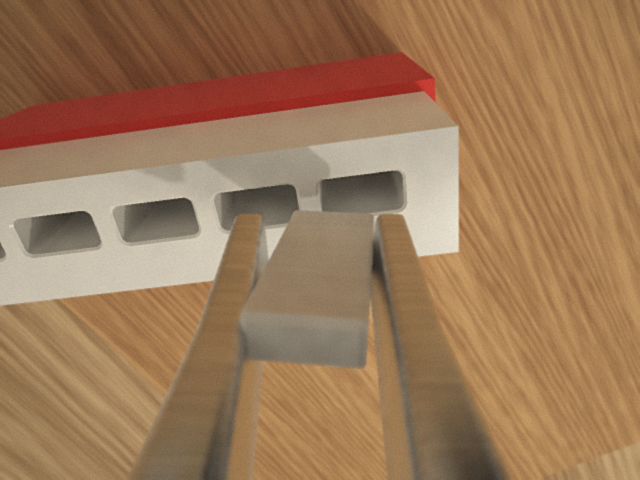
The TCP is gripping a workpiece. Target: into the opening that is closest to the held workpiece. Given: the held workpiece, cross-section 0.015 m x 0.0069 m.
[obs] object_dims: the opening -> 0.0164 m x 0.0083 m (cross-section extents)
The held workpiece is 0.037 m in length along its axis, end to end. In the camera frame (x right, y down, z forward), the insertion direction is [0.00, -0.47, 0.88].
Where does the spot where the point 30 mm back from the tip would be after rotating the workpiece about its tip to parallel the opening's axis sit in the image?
(339, 330)
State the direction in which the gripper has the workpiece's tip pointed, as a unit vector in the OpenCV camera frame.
[0.13, -0.39, 0.91]
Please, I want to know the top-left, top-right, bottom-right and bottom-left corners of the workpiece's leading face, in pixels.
(298, 213), (369, 216), (368, 242), (299, 238)
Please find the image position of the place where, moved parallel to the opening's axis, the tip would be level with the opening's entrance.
(332, 213)
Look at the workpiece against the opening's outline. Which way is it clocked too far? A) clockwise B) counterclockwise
A
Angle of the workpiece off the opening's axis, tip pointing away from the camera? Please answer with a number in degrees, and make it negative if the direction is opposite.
6
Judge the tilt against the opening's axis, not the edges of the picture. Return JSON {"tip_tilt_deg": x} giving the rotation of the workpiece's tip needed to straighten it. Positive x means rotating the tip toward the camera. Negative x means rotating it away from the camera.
{"tip_tilt_deg": 6}
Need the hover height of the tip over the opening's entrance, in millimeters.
6.5 mm
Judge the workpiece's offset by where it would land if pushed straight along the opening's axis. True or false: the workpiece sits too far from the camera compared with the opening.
True
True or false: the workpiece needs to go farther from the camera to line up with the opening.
False
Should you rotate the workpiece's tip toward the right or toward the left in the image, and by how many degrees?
Toward the left, 7°
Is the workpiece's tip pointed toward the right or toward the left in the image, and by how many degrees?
Toward the right, 7°
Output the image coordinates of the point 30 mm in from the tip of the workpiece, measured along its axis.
(310, 313)
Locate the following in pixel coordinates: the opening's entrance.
(361, 195)
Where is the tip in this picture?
(333, 227)
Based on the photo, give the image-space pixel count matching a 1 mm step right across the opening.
5.2
